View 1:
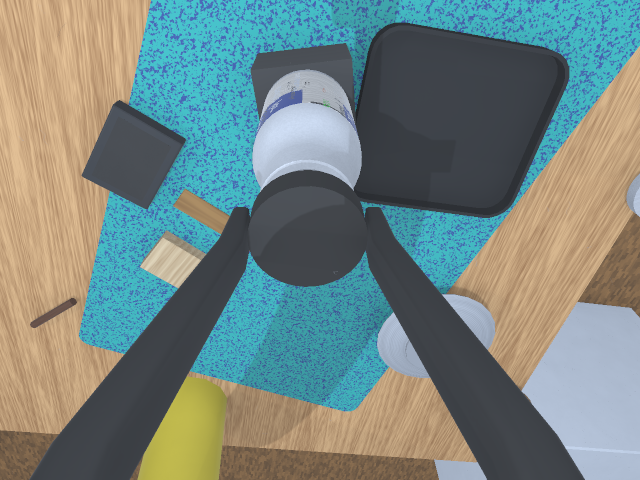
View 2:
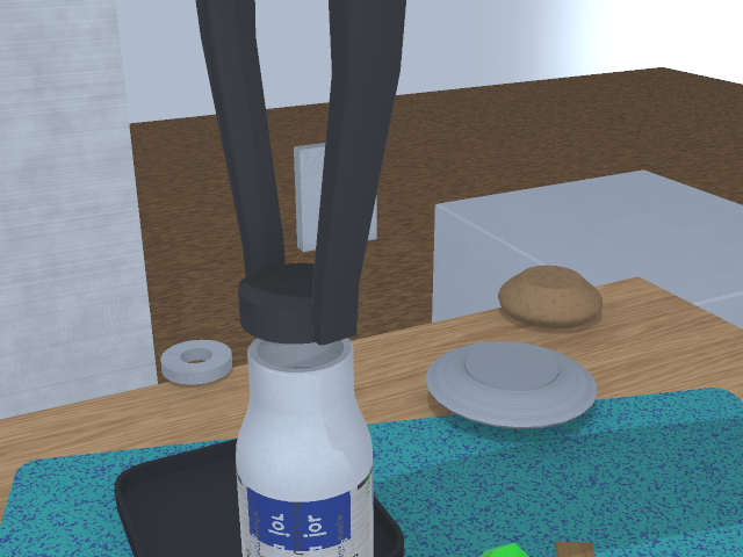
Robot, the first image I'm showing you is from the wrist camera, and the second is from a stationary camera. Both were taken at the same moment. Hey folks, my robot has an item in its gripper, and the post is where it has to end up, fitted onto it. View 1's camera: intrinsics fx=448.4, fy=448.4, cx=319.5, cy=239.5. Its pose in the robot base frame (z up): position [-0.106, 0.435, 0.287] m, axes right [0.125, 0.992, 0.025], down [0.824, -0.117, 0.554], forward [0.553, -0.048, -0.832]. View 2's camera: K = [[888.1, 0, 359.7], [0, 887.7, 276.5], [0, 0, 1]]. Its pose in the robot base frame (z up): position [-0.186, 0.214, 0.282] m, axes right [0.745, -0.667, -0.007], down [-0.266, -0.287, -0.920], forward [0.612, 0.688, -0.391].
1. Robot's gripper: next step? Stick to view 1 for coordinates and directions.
It's lined up and straight, so guide it straight on.
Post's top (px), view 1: (307, 205)
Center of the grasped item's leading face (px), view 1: (307, 221)
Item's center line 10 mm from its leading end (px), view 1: (307, 237)
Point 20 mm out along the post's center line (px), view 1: (307, 235)
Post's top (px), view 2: (300, 347)
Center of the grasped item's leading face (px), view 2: (299, 317)
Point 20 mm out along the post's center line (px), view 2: (298, 292)
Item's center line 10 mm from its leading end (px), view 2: (298, 289)
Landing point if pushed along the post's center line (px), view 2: (300, 347)
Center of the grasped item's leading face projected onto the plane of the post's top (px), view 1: (307, 205)
